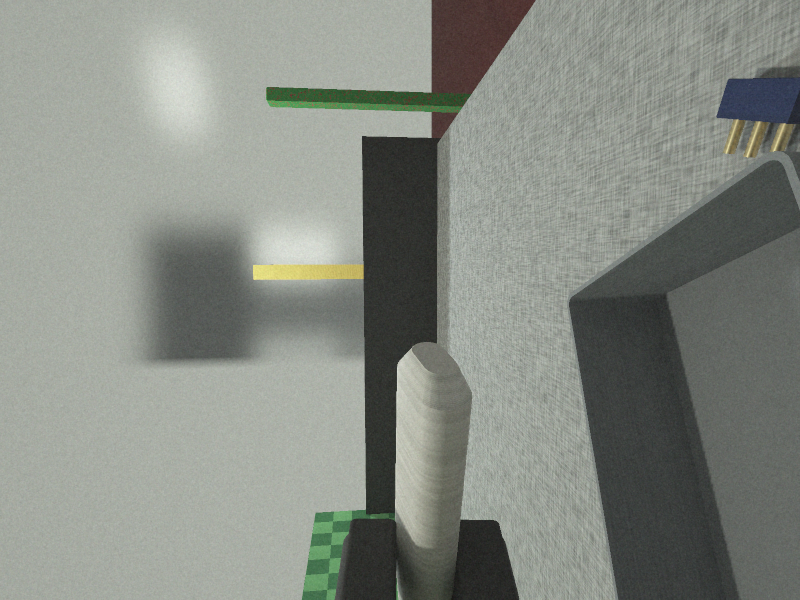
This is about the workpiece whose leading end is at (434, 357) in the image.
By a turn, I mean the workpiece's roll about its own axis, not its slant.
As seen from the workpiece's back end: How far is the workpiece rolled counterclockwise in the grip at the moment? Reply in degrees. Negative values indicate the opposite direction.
-21
